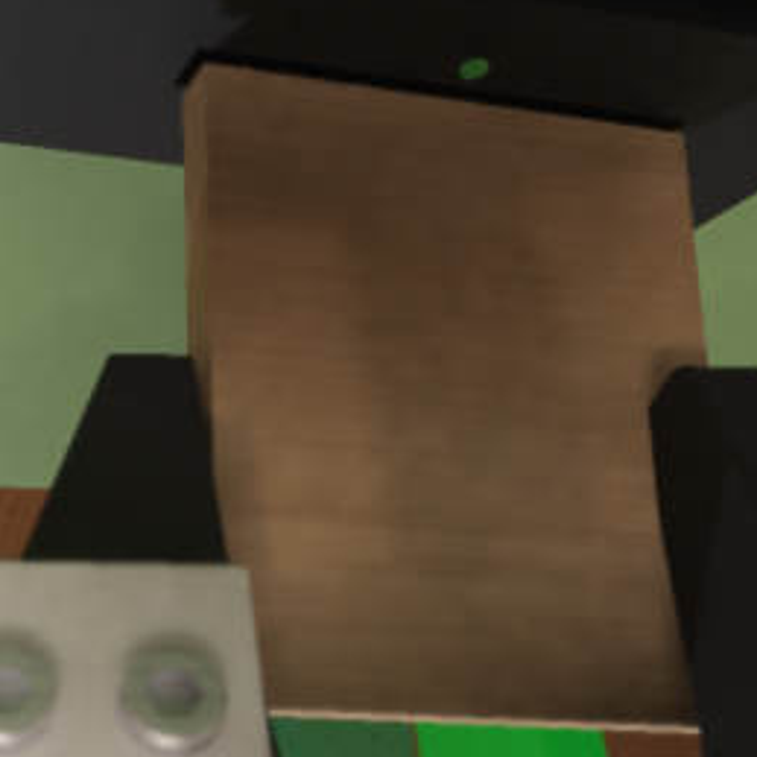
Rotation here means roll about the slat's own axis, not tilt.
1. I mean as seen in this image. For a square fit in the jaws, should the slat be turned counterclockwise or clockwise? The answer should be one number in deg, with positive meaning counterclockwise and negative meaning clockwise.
11.9
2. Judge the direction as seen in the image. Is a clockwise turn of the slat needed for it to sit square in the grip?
no
